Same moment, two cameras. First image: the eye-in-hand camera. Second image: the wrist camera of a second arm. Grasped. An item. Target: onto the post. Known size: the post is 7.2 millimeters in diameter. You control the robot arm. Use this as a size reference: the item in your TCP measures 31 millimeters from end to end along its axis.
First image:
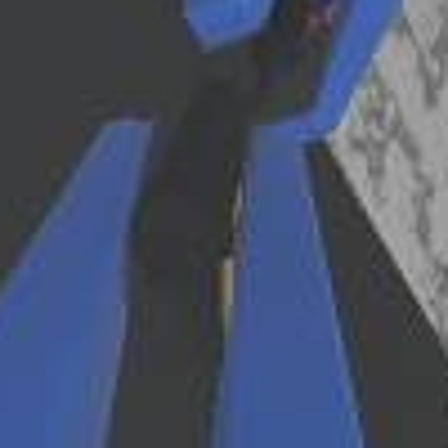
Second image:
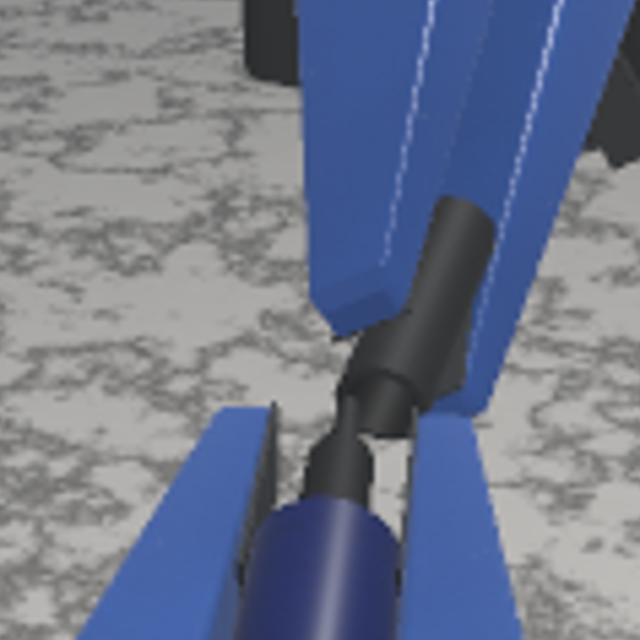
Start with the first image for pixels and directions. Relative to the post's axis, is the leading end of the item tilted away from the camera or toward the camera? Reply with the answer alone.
away
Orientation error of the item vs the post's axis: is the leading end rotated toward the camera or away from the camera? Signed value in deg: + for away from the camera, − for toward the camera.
14.7
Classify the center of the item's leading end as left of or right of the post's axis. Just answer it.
left
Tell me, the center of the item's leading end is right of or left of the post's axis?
left
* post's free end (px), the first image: [263, 99]
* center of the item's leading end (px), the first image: [221, 117]
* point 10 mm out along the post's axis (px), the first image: [249, 149]
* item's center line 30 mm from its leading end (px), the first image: [176, 231]
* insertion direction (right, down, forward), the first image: [0.18, -0.60, 0.78]
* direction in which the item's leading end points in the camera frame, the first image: [0.16, -0.39, 0.91]
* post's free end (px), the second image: [349, 405]
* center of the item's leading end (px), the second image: [380, 405]
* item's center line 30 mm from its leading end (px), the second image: [451, 239]
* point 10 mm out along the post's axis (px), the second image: [357, 353]
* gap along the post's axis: 5.3 mm
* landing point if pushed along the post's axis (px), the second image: [376, 434]
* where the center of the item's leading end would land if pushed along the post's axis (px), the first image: [229, 91]
